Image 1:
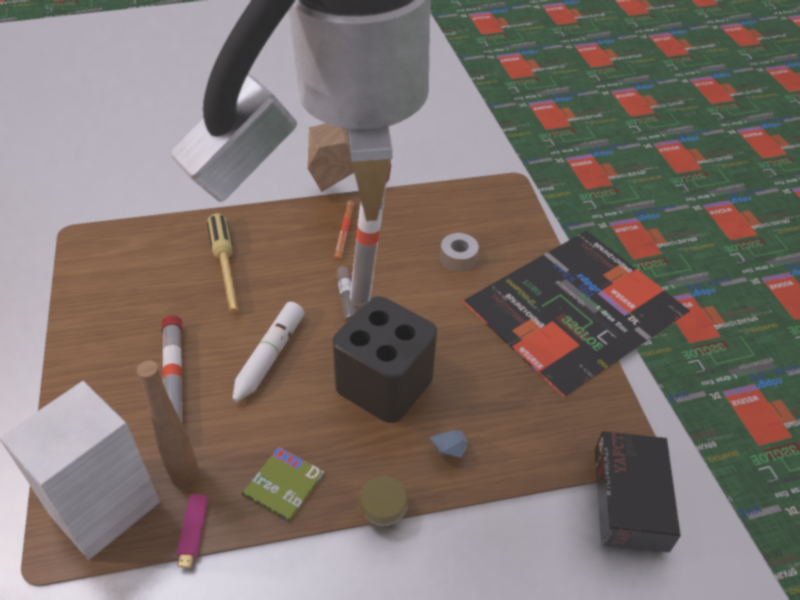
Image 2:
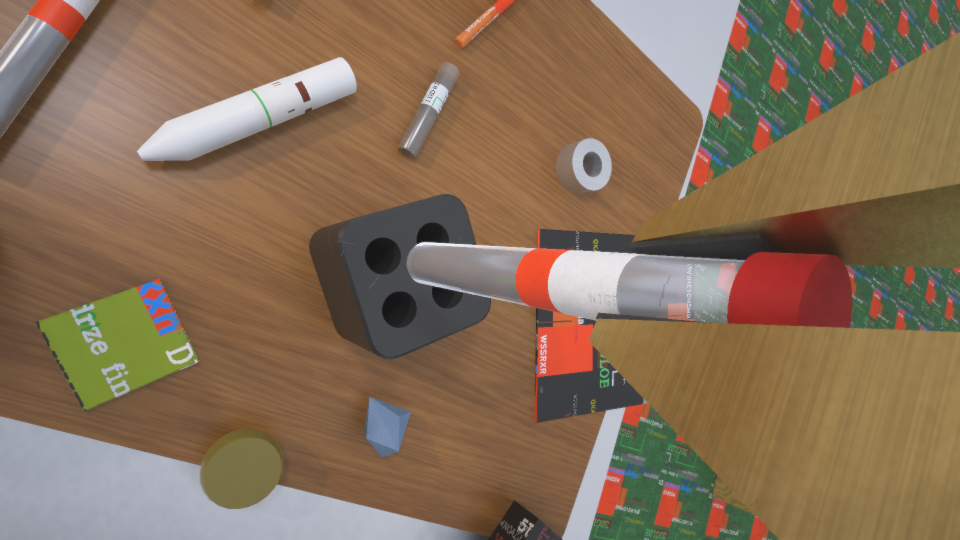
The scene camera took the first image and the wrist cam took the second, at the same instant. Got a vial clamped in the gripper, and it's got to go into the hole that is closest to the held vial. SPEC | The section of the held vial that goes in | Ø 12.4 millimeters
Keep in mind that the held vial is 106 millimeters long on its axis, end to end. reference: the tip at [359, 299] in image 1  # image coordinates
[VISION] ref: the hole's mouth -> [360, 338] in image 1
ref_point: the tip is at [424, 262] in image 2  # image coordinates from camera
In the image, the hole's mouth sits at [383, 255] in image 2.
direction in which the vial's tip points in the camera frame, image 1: [-0.12, 0.66, 0.74]
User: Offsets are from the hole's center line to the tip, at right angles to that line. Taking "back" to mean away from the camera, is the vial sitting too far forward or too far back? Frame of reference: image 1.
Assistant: too far forward
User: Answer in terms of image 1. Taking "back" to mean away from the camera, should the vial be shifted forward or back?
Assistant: back
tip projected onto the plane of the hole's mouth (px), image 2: [379, 263]
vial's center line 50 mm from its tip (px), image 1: [367, 241]
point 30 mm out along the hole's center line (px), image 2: [413, 254]
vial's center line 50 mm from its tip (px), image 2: [531, 277]
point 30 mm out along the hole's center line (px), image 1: [359, 308]
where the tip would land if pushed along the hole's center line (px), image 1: [360, 341]
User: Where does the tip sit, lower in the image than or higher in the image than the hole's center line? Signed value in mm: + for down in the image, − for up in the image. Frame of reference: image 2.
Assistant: 3
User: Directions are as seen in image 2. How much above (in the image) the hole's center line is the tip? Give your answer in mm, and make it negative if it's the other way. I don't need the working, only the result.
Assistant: -3
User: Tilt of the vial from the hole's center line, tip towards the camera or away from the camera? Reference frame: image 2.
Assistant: towards
